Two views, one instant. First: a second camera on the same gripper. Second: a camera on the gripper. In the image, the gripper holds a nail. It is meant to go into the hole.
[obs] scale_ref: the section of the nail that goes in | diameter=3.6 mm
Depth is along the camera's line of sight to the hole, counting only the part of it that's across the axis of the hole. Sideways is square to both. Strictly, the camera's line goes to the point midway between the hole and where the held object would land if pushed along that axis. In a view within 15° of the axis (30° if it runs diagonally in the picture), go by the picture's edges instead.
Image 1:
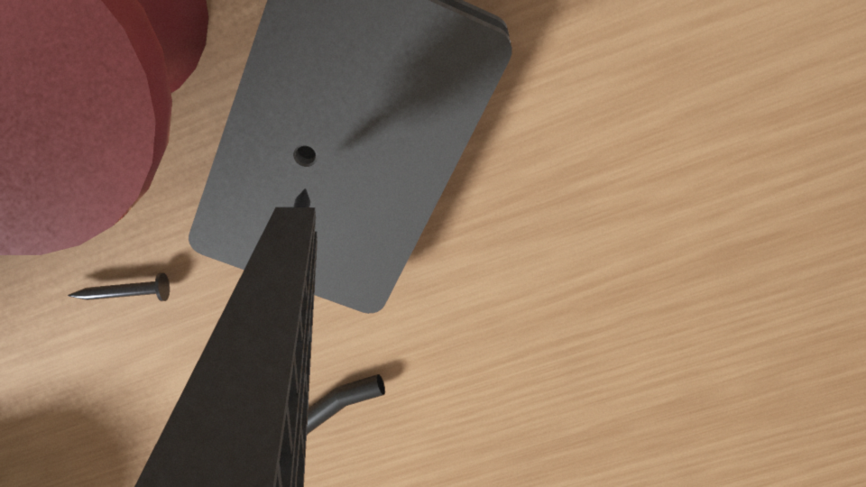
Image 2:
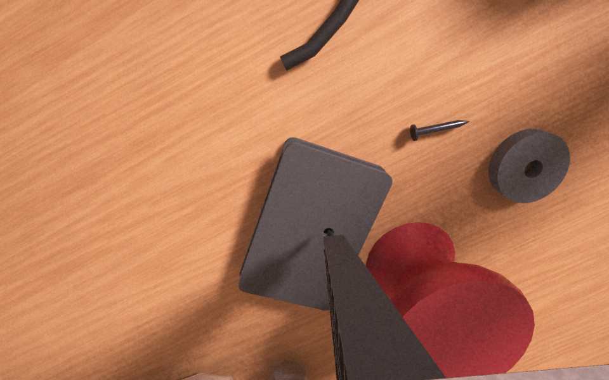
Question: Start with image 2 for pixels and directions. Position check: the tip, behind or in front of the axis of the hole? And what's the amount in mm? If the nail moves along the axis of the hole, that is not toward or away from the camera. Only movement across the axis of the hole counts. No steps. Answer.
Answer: in front, 5 mm
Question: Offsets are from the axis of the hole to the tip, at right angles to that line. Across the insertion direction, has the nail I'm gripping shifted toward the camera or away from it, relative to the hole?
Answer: It has shifted toward the camera.
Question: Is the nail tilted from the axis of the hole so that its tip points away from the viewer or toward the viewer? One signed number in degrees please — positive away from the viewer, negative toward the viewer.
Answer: 4
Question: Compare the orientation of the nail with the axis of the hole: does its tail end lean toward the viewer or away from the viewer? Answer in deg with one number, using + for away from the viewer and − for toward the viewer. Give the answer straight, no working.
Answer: -4
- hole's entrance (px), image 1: (305,155)
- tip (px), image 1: (305,189)
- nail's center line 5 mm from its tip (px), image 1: (302,200)
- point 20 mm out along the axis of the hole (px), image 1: (292,195)
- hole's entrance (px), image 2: (328,232)
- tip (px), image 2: (329,230)
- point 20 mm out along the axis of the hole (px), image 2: (335,254)
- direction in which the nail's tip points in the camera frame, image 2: [-0.06, -0.33, 0.94]
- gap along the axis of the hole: 7 mm
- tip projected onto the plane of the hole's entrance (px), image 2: (326,223)
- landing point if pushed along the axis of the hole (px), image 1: (309,175)
